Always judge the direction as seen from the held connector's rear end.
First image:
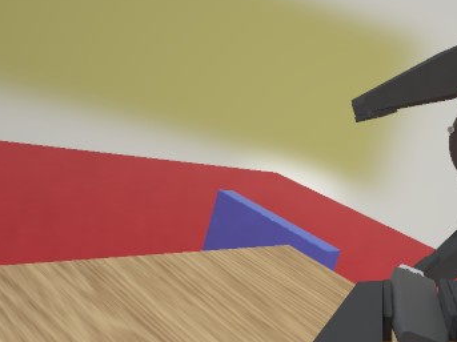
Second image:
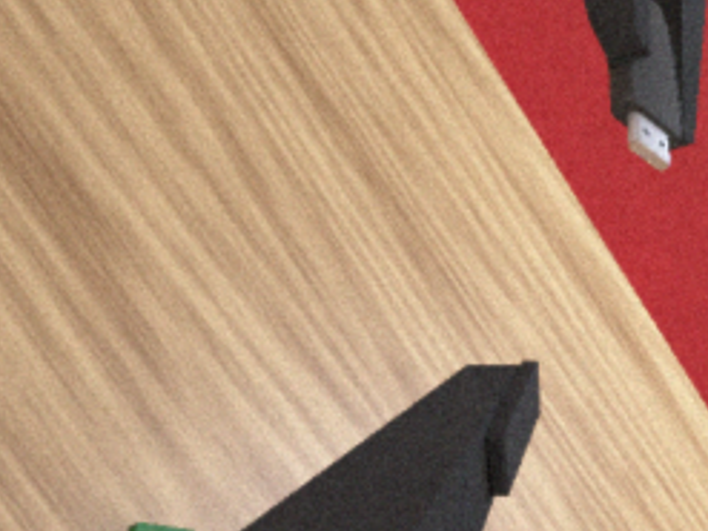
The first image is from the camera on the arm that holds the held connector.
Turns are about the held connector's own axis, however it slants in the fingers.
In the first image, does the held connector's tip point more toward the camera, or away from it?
Away

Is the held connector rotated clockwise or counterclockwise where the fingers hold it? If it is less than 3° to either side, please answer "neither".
Clockwise
